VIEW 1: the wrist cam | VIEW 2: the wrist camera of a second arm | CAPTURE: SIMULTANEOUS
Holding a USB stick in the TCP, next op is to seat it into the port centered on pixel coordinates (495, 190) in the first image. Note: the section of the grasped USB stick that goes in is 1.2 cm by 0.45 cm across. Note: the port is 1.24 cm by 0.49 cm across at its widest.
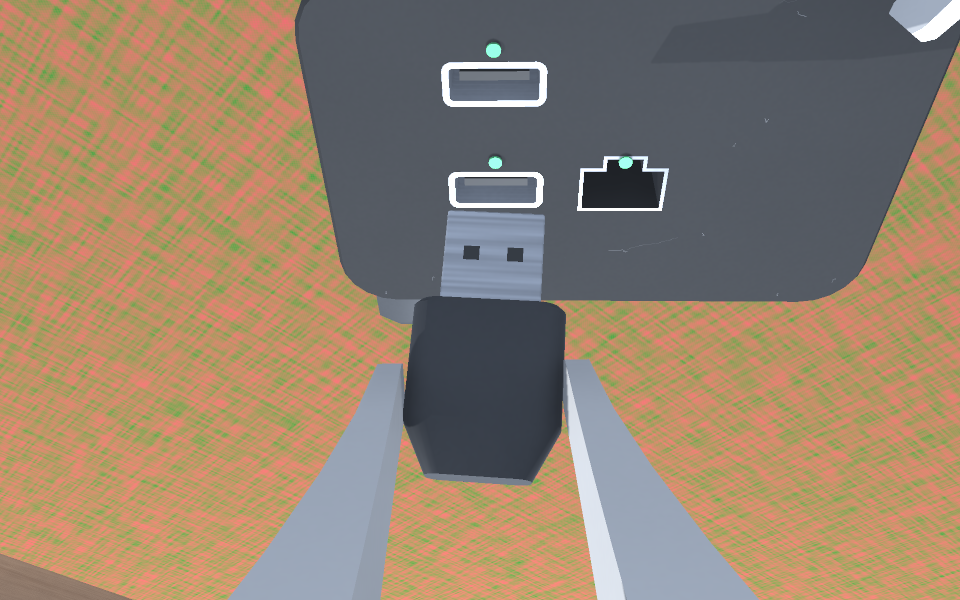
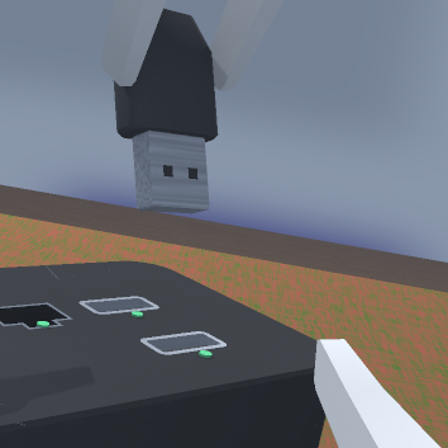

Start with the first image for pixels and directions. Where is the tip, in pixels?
(496, 219)
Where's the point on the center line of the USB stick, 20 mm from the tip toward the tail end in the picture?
(485, 373)
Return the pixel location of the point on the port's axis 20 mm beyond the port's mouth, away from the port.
(492, 280)
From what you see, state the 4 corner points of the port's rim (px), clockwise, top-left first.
(454, 177), (537, 176), (536, 202), (456, 202)
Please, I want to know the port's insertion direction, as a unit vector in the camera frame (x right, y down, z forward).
[0.03, -0.71, 0.70]
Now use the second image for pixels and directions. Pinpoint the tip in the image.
(174, 210)
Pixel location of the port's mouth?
(119, 305)
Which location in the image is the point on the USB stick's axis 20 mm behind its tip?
(165, 88)
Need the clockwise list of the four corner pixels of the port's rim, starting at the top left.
(83, 303), (138, 298), (155, 307), (99, 312)
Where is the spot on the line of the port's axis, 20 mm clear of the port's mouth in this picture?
(136, 196)
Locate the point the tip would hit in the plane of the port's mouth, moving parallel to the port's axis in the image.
(154, 327)
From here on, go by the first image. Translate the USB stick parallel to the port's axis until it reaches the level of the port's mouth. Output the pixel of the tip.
(499, 128)
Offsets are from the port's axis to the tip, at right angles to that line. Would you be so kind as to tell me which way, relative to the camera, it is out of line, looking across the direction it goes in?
Toward the camera
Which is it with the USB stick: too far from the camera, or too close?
Too close to the camera, 11.0 mm.
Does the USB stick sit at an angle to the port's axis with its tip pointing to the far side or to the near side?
near side
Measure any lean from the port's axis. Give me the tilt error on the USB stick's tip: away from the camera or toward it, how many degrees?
Toward the camera, 24°
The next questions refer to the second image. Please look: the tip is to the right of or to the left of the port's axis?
right
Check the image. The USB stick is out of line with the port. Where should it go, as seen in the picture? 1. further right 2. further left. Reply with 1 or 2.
2
